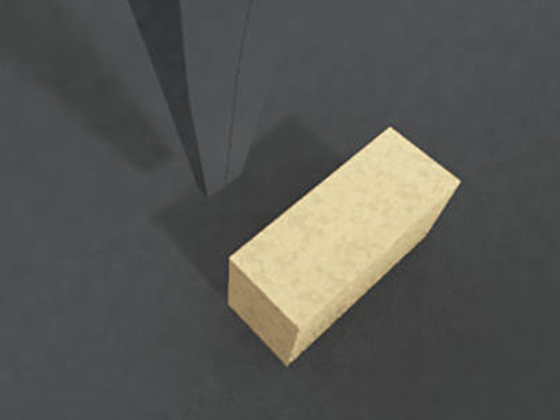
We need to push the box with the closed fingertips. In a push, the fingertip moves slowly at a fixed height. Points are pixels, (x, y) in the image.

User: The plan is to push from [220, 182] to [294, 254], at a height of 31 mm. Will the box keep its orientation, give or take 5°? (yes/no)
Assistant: no
